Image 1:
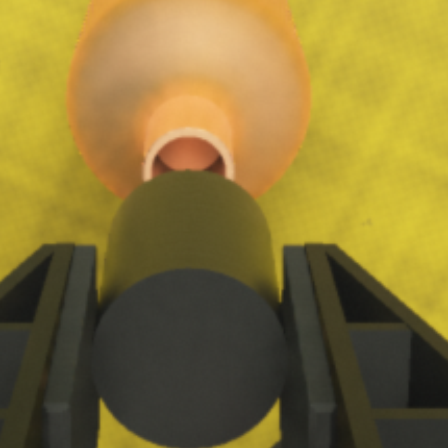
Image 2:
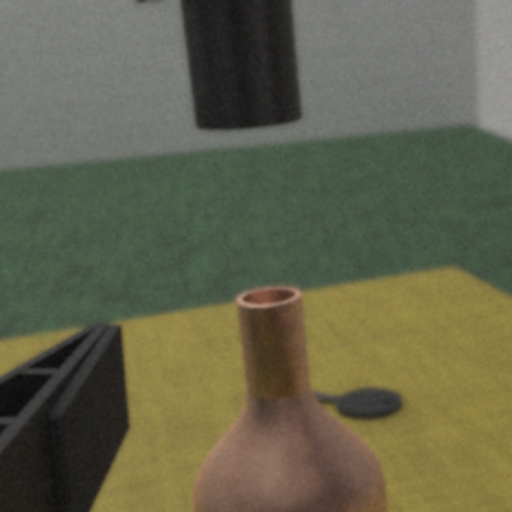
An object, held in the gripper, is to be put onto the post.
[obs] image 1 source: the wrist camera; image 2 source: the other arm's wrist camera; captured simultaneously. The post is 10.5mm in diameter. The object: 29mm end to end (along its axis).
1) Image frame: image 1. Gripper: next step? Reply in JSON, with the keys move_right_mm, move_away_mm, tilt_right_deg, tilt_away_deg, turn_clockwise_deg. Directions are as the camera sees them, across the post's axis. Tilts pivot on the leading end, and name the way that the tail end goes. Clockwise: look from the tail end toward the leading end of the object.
{"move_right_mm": -0.1, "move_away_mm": 0.4, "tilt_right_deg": 0, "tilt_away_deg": 0, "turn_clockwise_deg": 0}
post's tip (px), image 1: (188, 172)
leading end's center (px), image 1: (189, 247)
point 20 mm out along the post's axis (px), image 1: (188, 227)
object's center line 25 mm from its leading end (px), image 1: (189, 344)
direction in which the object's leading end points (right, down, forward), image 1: [0.00, -0.33, 0.94]
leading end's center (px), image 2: (249, 123)
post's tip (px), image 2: (268, 296)
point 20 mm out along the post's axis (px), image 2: (255, 171)
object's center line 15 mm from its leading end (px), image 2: (238, 18)
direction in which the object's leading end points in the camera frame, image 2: [0.08, 0.94, 0.32]
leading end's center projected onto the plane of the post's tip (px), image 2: (267, 295)
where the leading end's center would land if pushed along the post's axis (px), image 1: (189, 169)
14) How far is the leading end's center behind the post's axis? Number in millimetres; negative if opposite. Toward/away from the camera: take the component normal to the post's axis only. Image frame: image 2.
0
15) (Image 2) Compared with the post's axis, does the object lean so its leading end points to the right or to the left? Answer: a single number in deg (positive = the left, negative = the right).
0.0
